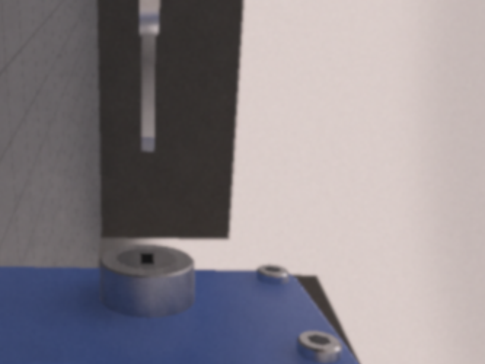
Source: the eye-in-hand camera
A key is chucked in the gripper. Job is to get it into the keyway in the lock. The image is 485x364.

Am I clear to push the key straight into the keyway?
Yes. It's lined up and straight, so push it straight in.

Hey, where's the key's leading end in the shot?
x=147, y=150

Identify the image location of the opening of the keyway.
x=146, y=258

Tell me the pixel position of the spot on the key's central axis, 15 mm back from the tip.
x=148, y=74

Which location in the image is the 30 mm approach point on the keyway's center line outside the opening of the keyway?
x=147, y=108

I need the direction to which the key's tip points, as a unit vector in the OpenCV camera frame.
[0.00, 1.00, 0.06]

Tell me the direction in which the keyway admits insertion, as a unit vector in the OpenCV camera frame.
[0.00, 1.00, 0.06]

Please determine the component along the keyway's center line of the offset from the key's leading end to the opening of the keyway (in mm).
21.7 mm

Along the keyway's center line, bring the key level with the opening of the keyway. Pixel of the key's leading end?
x=147, y=258

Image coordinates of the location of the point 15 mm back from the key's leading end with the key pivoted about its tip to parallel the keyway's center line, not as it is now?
x=148, y=74
